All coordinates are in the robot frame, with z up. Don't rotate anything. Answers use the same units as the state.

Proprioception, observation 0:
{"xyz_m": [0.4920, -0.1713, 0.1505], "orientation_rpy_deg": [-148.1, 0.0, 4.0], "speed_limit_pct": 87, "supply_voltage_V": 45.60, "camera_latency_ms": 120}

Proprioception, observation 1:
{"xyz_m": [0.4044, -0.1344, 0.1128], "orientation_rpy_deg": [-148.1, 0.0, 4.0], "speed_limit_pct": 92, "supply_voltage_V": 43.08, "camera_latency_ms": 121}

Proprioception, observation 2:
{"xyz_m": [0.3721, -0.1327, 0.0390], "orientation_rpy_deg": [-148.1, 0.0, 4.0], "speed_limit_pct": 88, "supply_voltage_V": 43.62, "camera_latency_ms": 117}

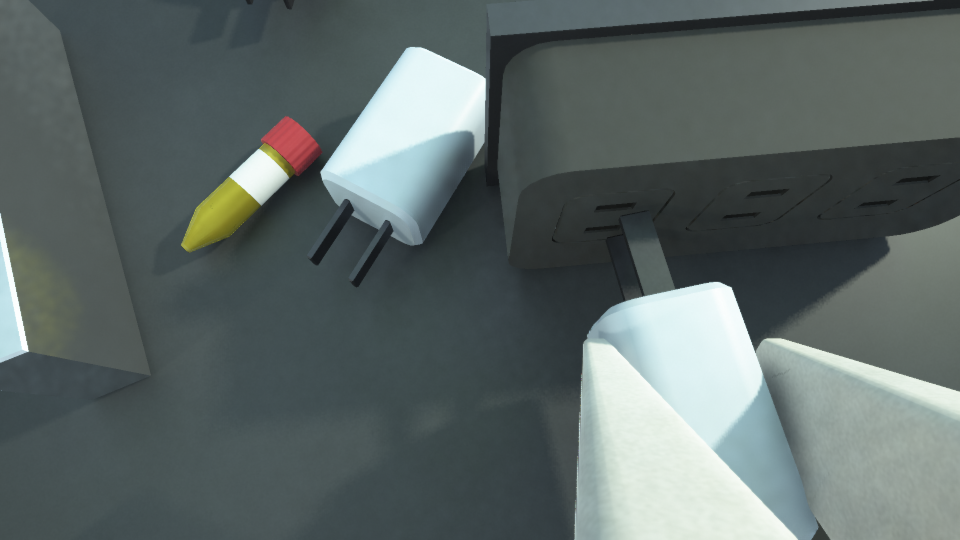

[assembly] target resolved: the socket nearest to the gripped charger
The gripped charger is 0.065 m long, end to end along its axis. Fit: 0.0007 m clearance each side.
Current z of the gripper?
0.0390 m

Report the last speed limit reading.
88%
